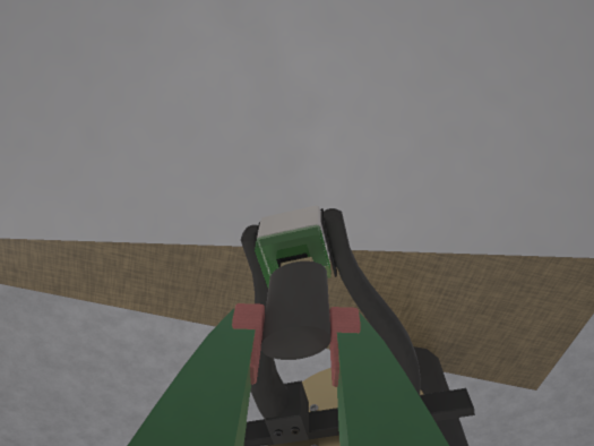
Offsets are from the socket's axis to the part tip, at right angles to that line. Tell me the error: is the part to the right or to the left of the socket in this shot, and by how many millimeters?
To the right, 1.9 millimeters
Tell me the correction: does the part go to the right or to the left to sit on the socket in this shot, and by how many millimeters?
To the left, 1.9 millimeters
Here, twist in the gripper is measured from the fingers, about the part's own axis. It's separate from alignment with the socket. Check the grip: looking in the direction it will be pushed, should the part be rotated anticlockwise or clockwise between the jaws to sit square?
It should be rotated clockwise between the jaws.
